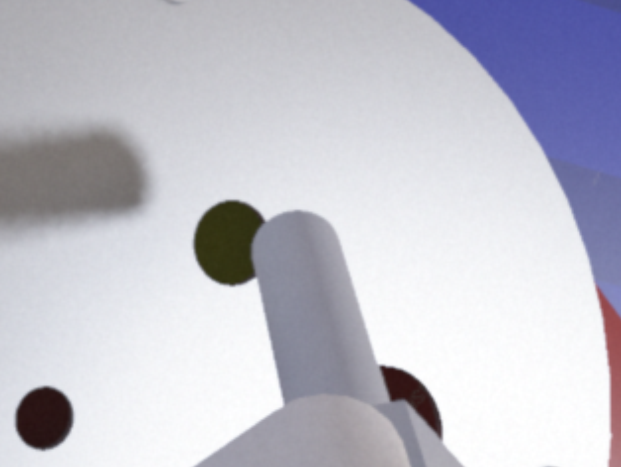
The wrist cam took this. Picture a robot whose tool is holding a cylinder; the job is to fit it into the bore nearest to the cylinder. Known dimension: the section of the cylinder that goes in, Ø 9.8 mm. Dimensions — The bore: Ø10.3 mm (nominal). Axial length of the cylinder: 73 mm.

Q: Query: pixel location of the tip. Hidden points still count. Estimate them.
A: (296, 250)
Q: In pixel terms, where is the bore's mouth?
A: (232, 243)
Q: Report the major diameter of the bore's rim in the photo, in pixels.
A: 87
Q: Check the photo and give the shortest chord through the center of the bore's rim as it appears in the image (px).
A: 78
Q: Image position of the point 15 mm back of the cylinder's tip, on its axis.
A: (315, 323)
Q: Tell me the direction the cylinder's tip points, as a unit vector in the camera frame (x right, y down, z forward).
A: [0.00, -0.28, 0.96]
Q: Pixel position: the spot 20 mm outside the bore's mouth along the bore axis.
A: (303, 255)
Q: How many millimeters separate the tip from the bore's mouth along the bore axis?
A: 21 mm
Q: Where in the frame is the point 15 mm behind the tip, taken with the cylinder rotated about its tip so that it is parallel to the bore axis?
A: (359, 260)
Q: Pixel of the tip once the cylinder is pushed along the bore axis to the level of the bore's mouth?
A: (222, 238)
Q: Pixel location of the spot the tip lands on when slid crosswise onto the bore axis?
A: (307, 255)
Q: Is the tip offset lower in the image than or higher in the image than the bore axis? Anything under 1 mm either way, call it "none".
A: none
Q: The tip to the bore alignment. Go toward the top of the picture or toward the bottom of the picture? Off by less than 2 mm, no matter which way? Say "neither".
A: neither
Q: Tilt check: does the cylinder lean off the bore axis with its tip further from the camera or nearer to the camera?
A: further
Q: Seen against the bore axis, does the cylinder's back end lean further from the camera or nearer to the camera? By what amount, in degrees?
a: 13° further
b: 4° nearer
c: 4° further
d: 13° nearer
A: d
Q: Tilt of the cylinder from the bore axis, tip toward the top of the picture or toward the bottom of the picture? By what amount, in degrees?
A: 27° up
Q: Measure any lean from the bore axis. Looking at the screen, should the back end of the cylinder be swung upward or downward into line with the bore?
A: upward
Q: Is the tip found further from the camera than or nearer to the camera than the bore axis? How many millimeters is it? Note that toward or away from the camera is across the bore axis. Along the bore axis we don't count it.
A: 1 mm nearer
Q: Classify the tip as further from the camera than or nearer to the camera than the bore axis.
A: nearer
